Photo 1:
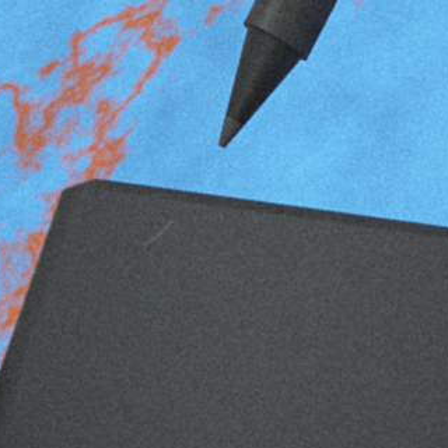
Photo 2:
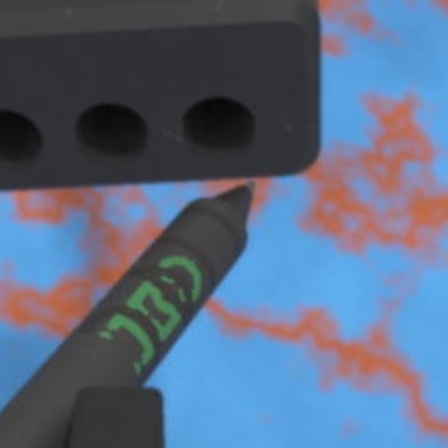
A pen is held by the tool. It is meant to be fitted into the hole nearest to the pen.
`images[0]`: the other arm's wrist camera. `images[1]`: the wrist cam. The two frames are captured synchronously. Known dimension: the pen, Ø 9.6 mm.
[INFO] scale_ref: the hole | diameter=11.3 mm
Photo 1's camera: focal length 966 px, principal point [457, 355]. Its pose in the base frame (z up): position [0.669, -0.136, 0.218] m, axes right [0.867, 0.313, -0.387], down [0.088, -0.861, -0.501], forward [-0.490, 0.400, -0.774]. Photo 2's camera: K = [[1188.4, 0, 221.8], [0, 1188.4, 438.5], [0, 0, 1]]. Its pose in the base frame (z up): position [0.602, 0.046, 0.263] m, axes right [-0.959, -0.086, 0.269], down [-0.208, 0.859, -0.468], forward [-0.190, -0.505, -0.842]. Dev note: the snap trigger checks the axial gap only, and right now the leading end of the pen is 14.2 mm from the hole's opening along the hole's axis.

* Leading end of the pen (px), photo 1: [221, 146]
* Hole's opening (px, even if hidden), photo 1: [228, 247]
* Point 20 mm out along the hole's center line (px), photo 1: [265, 117]
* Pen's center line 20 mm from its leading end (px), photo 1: [288, 16]
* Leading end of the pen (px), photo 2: [252, 183]
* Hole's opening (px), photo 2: [218, 129]
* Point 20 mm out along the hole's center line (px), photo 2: [219, 217]
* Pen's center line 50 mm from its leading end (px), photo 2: [103, 364]
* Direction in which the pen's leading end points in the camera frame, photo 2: [0.34, -0.55, 0.76]
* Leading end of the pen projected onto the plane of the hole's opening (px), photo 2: [250, 123]
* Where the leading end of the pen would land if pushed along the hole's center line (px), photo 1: [193, 240]
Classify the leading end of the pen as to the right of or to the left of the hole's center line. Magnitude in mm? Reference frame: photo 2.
Right, 4.7 mm
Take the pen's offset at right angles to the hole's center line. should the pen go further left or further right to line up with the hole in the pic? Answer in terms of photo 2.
further left
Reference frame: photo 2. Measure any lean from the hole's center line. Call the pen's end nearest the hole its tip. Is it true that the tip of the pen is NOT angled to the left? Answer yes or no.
yes
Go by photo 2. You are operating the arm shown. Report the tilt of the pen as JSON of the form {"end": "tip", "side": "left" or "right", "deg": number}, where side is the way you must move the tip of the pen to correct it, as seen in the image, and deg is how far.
{"end": "tip", "side": "left", "deg": 19.7}
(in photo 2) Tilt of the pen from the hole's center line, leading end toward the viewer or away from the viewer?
Away
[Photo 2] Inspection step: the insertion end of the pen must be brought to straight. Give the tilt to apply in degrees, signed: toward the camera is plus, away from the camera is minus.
14.8°
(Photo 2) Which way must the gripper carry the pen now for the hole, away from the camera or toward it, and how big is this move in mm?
Away from the camera, 1.0 mm.
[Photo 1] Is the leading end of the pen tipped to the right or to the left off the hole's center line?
Left
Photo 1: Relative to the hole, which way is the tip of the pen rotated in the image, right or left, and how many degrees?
Left, 10.6 degrees
